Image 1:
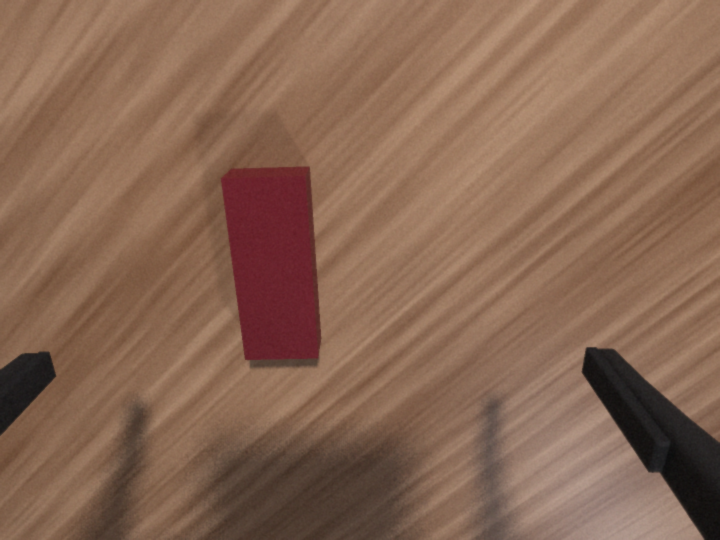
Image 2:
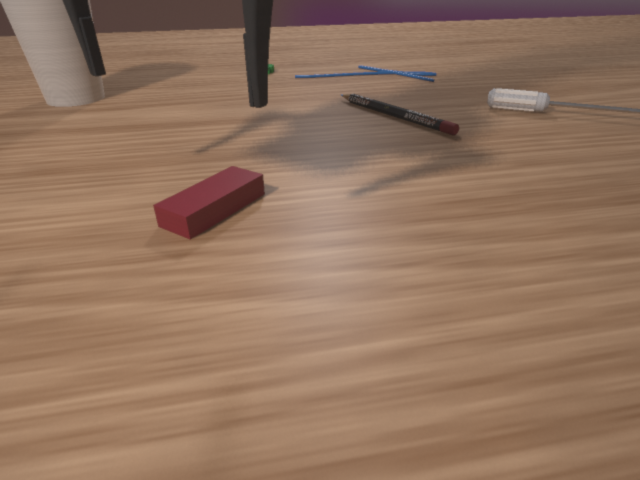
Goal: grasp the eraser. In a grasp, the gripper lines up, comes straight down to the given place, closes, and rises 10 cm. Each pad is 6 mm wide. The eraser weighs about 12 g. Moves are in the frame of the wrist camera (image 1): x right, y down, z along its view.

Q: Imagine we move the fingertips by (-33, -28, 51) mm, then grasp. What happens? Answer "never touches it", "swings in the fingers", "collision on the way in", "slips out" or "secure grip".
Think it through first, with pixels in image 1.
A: Open fingertips: (41, 237) and (395, 234)
Their height above the table: 3 mm
Way in: clear.
The fingers overlap it by 10 mm from their tips.
Width at the pads: 24 mm
Once gripped, the pads press on it about 10° from head-on.
Weight: about 12 g
Center of mass: (276, 266), 9 mm horizontally from the middle of where it's gripped
The pads can hold that.
Answer: secure grip

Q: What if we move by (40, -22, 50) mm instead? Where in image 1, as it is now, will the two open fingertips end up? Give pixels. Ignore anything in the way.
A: (287, 257) and (646, 254)

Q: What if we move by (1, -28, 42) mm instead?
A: (144, 235) and (522, 231)

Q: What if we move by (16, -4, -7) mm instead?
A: (116, 346) and (682, 341)
